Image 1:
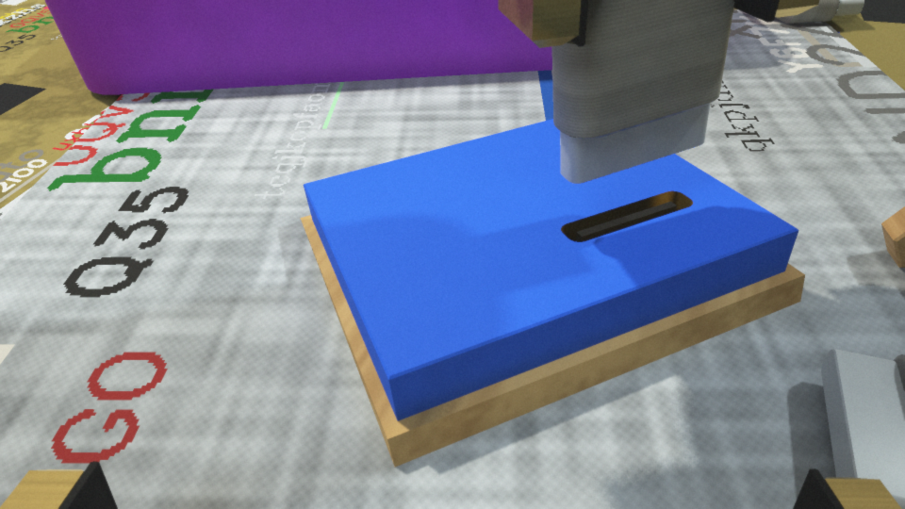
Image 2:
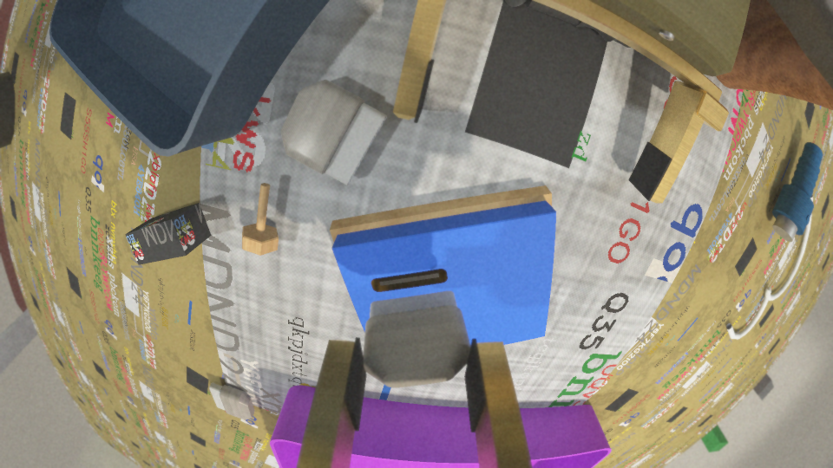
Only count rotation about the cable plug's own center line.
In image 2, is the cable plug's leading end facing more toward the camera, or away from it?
away
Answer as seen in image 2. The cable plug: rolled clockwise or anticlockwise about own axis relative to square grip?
anticlockwise
